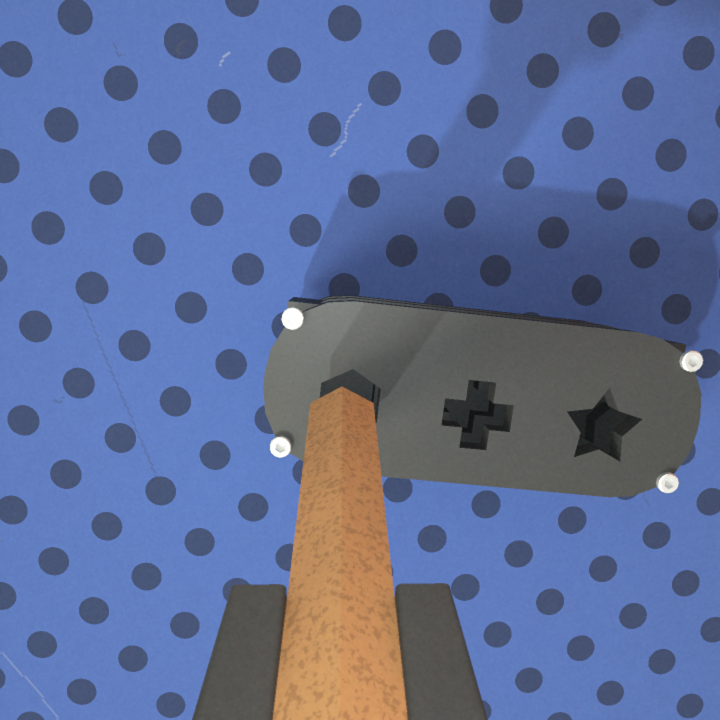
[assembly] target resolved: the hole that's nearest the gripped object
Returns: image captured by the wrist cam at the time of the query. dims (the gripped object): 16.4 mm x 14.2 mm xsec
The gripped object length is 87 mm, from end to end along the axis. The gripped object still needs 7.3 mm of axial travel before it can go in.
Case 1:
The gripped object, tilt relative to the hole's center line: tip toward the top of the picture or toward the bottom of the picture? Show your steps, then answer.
Tip at (341, 416)
50 mm back along its center line: (341, 567)
If it were straight, that would be at (347, 501)
The difference has a component of 69.8 px toward the bottom of the picture
At about 6.31 px/mm, that's 69.8 / 6.31 = 11.1 mm
Its rear end leans asin(11.1 / 50) = 13° that way, so its tip points toward the top of the picture
So: up
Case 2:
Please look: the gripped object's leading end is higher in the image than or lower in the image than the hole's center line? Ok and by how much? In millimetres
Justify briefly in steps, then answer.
Tip at (341, 416), hole at (349, 402)
Gap along the axis ≈ 7.3 mm
Pushed straight in, it lands at (341, 409)
Its miss has a component of 6.8 px toward the bottom of the picture
Scale that way ≈ 4.03 px/mm
Offset = 6.8 / 4.03 = 1.7 mm
So: lower, 1.7 mm
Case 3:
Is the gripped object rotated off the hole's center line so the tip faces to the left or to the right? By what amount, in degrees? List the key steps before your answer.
Tip at (341, 416)
50 mm back along its center line: (341, 567)
If it were straight, that would be at (347, 501)
The difference has a component of 6.1 px to the left
At about 6.69 px/mm, that's 6.1 / 6.69 = 0.9 mm
Its rear end leans asin(0.9 / 50) = 1° that way, so its tip points to the right
So: right, 1°
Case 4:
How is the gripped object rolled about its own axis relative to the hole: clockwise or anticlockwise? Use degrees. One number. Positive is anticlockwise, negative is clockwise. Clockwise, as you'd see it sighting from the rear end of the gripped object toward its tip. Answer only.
6
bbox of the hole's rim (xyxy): [318, 370, 380, 434]
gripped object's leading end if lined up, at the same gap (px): (350, 409)
